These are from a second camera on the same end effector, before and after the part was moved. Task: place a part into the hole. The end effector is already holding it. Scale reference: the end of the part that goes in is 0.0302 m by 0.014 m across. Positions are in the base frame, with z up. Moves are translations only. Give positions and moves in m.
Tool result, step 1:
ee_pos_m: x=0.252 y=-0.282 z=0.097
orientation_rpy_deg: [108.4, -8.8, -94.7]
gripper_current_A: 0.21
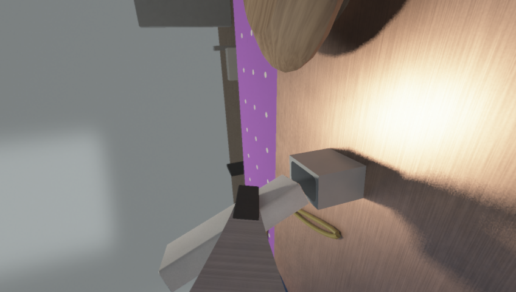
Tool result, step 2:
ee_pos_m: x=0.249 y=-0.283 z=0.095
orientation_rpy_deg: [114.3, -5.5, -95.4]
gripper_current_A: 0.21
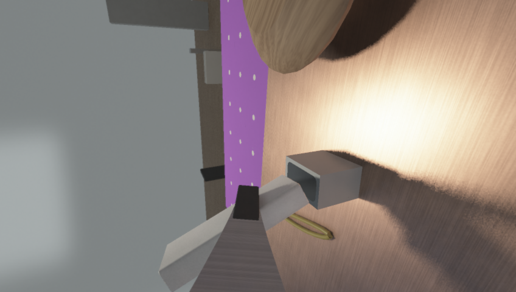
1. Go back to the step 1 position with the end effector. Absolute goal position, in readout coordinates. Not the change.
x=0.252 y=-0.282 z=0.097
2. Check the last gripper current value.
0.21 A
